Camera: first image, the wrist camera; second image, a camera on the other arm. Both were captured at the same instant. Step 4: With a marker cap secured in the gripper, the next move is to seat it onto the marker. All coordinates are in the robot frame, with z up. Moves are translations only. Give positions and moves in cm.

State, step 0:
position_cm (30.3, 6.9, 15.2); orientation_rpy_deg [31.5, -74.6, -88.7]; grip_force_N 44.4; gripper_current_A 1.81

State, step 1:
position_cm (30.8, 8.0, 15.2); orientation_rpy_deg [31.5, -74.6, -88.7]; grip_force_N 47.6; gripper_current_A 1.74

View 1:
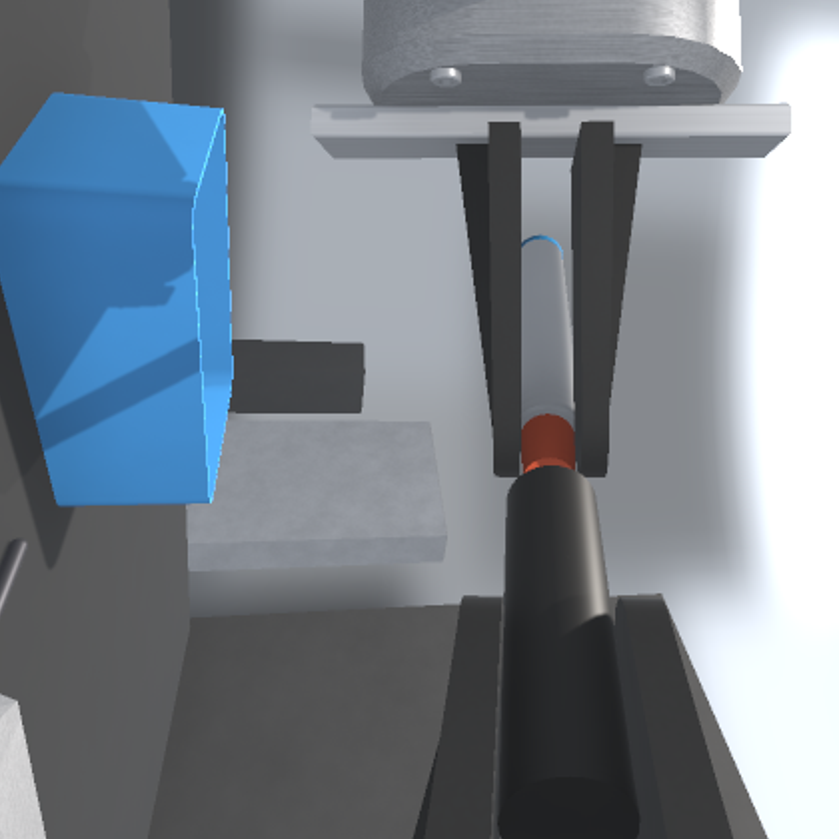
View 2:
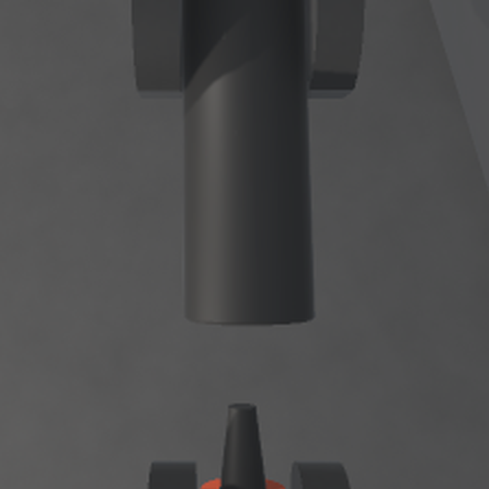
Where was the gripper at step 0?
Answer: (30.3, 6.9, 15.2)
